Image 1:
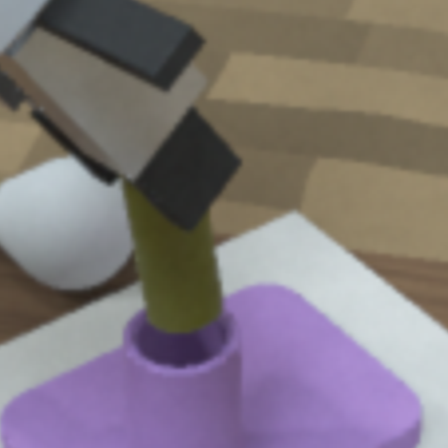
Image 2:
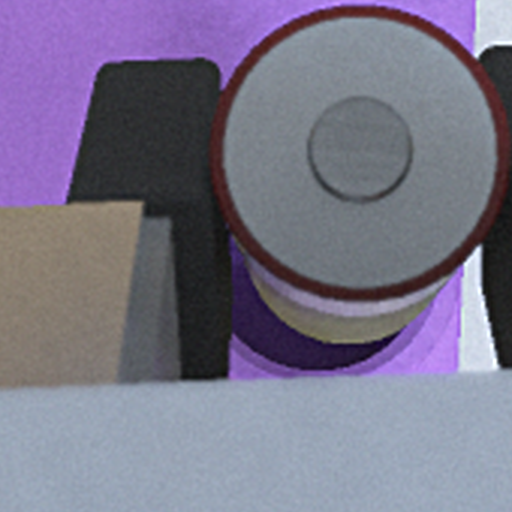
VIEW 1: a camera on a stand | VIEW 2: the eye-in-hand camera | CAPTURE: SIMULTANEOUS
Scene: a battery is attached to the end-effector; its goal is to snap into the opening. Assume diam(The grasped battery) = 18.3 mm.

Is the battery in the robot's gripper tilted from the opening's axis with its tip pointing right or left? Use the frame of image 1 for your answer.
right
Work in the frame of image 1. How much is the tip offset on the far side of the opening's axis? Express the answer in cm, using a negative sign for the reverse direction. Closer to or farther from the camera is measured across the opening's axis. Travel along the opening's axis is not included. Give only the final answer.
-0.2
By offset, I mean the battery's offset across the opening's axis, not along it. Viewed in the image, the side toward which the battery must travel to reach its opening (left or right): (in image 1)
Left
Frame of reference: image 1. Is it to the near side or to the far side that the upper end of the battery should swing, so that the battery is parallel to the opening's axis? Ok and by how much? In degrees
1° to the near side
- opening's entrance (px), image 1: [181, 333]
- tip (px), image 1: [185, 308]
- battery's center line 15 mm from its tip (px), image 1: [175, 255]
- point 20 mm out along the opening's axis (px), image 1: [178, 264]
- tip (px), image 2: [347, 241]
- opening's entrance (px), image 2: [317, 257]
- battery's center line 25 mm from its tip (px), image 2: [351, 214]
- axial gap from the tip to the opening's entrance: 0.9 cm
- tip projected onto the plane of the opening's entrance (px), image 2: [338, 256]
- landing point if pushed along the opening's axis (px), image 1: [186, 338]
